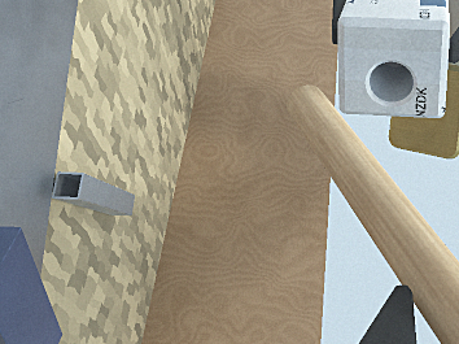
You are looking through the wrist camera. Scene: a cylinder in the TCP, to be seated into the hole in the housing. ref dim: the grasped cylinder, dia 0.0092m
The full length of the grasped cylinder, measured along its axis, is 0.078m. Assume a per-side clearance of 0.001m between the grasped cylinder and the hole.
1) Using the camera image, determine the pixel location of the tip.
(305, 102)
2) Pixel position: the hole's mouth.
(391, 83)
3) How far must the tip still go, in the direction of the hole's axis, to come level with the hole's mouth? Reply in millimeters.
11.9 mm
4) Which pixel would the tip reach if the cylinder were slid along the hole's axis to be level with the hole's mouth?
(314, 80)
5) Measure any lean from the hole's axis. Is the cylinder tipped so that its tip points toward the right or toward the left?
Its tip points toward the left.
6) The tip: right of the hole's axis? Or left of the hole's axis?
Left
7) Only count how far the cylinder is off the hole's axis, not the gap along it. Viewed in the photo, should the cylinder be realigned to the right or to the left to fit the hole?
Right
